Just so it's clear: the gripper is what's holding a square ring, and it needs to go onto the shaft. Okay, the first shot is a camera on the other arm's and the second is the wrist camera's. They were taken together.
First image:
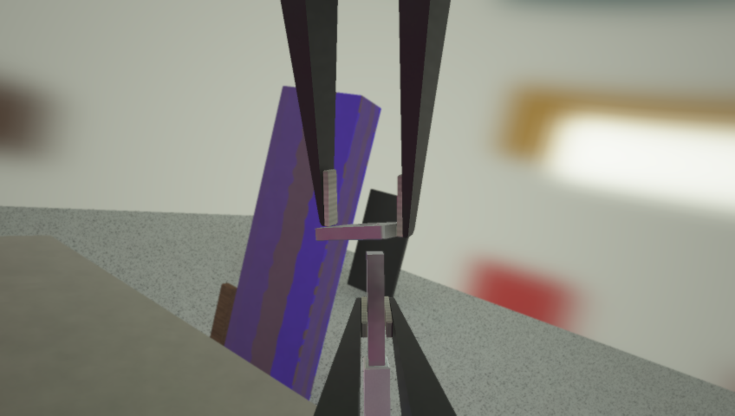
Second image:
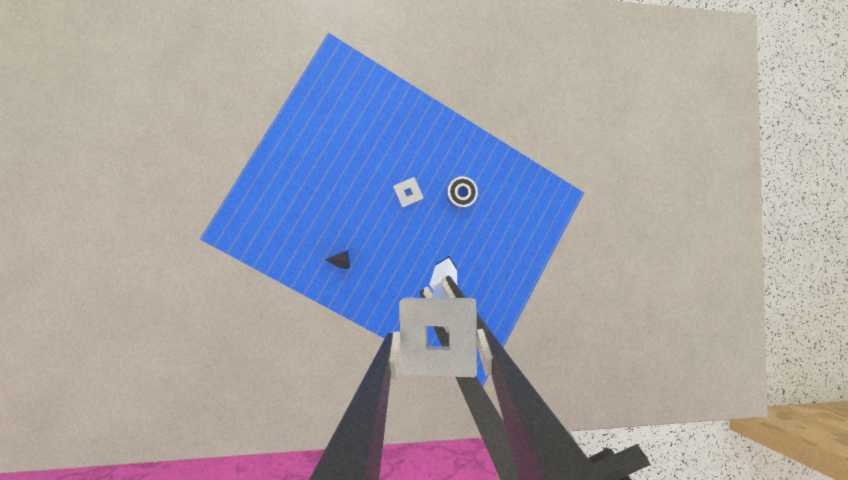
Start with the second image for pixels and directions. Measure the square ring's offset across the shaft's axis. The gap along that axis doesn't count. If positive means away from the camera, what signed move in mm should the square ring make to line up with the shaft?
-7.1 mm

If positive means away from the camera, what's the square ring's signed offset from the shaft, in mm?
+7.1 mm

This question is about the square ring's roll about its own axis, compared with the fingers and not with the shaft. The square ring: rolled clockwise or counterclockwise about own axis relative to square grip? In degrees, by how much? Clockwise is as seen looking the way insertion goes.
1° clockwise

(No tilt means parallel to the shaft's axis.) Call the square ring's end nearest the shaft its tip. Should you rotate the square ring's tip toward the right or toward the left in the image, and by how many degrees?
Toward the left, 5°

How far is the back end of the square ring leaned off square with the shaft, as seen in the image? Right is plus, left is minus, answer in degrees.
-5°

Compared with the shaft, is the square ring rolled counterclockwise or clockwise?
Clockwise

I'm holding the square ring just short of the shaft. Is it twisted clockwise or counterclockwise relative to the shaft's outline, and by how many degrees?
Clockwise, 31 degrees.

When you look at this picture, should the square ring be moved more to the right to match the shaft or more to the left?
left

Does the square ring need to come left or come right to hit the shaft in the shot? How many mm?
Left, 1.0 mm

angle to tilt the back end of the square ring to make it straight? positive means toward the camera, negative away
-2°

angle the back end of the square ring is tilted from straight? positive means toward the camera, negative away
+2°
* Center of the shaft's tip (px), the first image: (374, 252)
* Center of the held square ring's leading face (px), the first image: (366, 236)
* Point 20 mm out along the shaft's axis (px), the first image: (374, 203)
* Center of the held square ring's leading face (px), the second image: (439, 334)
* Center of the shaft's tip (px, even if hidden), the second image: (439, 311)
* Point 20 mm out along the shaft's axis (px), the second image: (437, 325)
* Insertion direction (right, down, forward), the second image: [0.08, -0.09, 0.99]
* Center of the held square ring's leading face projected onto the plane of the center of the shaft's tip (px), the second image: (439, 328)
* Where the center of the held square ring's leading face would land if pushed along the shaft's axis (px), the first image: (366, 256)
